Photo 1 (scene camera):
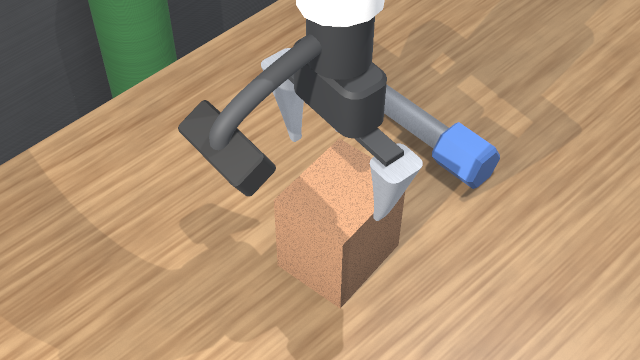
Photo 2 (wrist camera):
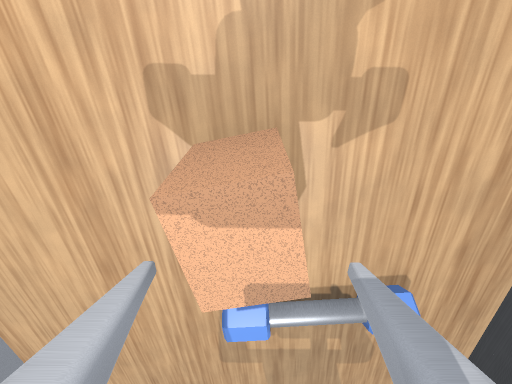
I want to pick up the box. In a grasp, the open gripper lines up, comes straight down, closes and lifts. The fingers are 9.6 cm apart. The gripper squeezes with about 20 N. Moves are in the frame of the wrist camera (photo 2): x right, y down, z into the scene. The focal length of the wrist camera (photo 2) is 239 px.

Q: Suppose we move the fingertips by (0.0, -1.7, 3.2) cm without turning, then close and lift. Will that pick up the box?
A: Yes.
